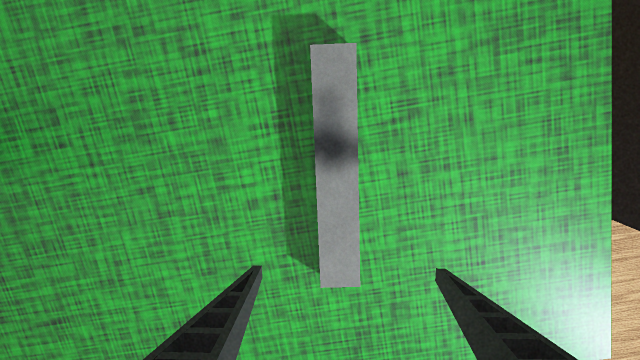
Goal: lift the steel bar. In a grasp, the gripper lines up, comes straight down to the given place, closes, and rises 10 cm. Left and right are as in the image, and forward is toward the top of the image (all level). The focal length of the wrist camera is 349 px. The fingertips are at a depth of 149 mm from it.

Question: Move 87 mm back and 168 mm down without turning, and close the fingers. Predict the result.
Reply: It swings in the fingers, since they grip too far from its center of mass.

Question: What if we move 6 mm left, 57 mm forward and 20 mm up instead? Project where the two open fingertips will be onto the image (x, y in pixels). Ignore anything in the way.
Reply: (227, 144) and (446, 146)
